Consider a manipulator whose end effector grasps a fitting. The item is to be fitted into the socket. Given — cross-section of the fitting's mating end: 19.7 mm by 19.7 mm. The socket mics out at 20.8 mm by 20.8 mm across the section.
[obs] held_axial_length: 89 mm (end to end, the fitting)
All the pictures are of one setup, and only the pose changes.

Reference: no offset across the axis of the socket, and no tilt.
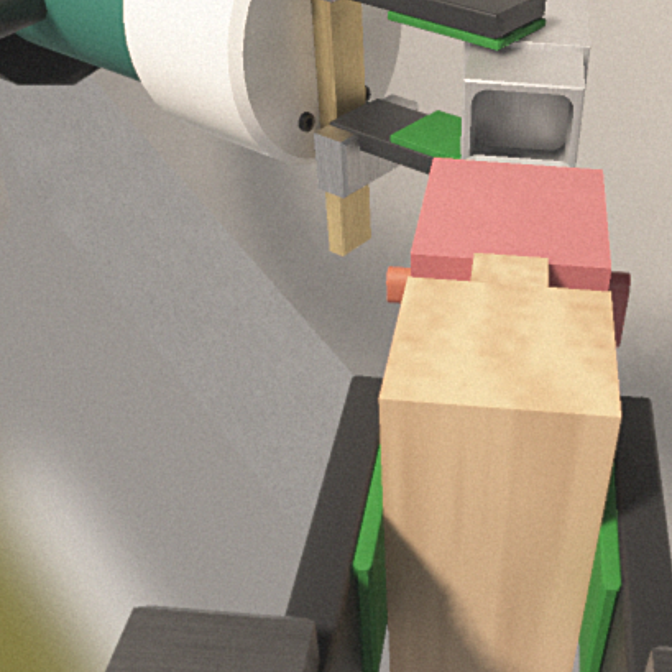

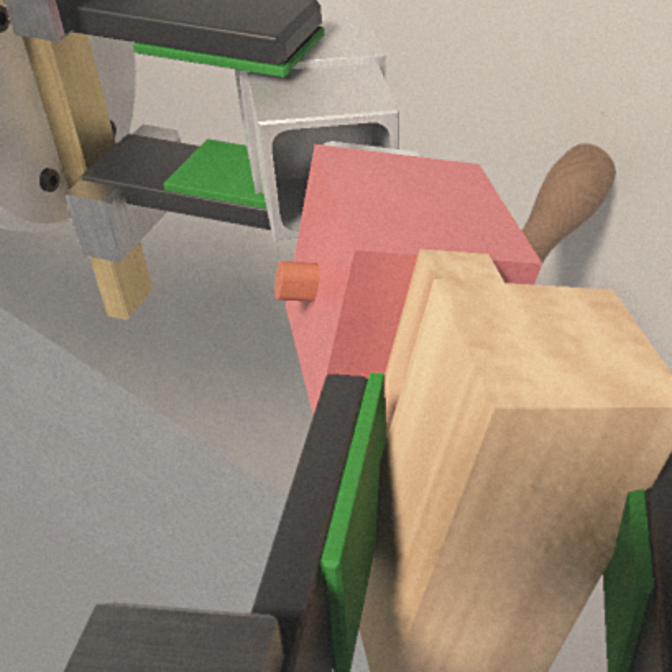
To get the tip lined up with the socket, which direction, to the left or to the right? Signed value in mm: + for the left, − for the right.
4

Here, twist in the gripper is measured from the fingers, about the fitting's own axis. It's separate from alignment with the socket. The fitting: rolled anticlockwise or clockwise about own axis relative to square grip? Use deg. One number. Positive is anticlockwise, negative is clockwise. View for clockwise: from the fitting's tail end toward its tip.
-14

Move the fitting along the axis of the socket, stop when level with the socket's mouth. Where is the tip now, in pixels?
(356, 179)

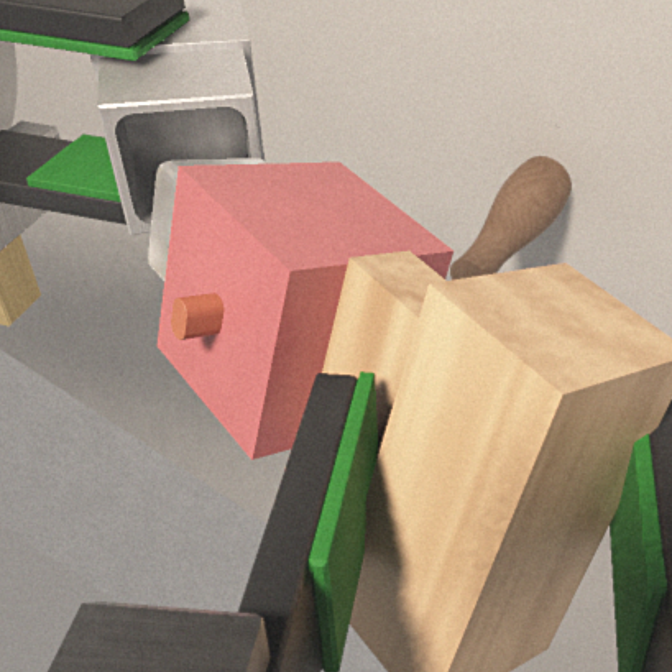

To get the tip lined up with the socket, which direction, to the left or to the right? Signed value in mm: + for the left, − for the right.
0

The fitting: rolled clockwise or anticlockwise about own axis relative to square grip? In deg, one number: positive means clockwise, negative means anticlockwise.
19

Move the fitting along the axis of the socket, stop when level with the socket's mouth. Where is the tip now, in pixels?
(192, 184)
